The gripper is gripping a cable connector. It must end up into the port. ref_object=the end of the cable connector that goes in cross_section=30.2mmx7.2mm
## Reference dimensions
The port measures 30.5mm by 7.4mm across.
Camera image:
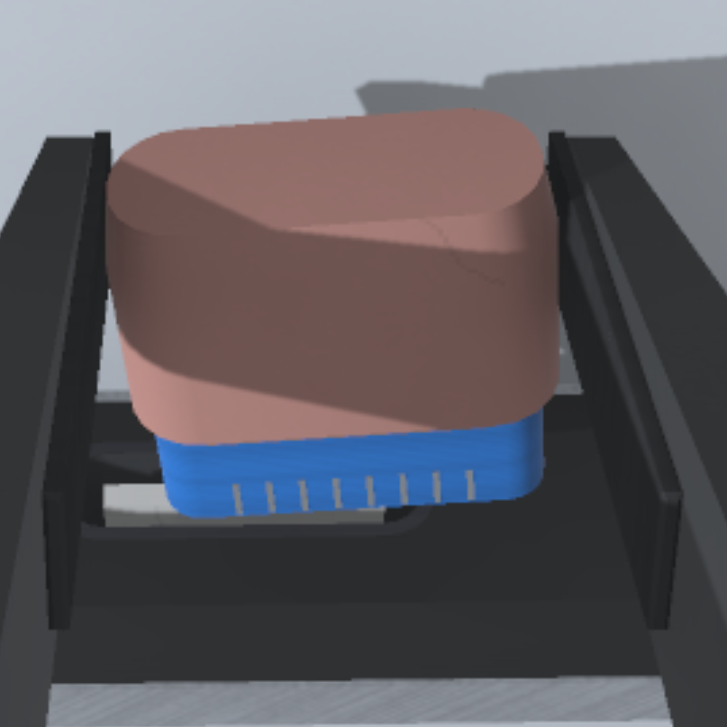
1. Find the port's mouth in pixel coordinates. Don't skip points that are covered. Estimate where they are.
(243, 487)
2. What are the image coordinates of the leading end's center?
(353, 474)
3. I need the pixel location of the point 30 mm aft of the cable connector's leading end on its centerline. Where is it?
(325, 193)
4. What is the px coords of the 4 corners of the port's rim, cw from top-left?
(70, 454), (416, 448), (423, 522), (65, 527)
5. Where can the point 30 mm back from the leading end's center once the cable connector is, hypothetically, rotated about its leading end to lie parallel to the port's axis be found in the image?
(358, 221)
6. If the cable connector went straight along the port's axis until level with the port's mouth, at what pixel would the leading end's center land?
(352, 548)
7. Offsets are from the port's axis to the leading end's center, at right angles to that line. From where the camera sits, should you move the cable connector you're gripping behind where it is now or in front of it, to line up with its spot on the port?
Behind
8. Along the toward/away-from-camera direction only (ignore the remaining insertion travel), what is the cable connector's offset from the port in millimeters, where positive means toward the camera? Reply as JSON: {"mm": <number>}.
{"mm": 6.0}
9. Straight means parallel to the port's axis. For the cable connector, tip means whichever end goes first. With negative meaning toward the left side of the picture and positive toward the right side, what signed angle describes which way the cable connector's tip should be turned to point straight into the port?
-4.3°
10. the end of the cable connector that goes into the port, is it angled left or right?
right
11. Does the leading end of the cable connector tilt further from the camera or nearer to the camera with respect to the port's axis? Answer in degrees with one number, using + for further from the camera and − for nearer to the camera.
-5.5
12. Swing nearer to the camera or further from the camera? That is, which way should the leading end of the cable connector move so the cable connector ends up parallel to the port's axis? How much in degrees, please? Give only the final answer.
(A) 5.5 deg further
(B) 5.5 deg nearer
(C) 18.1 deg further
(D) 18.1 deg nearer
A
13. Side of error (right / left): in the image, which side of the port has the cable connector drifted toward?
Right
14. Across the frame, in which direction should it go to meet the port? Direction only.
left
